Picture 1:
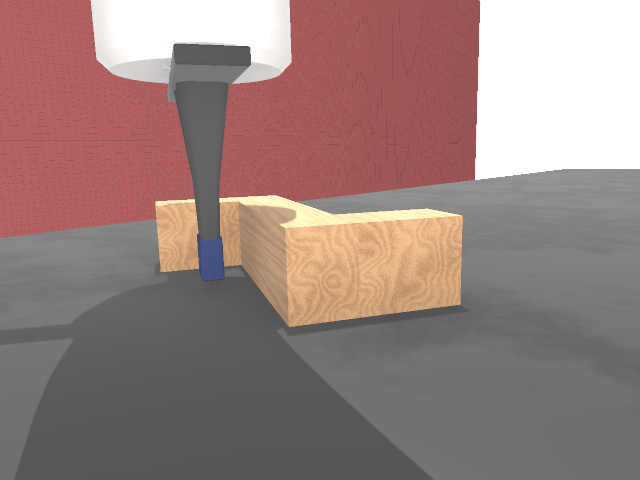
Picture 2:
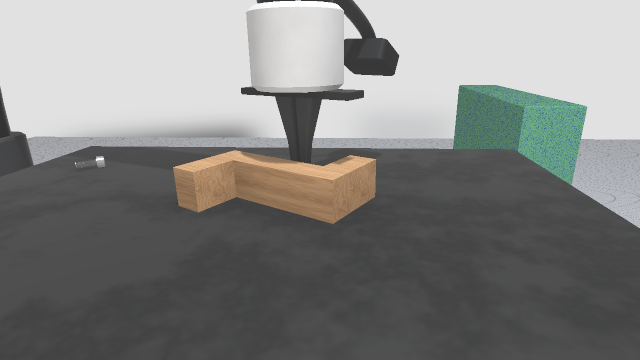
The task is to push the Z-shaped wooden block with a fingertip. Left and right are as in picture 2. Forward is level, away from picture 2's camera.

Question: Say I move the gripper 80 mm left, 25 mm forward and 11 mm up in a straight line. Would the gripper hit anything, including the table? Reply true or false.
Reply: true
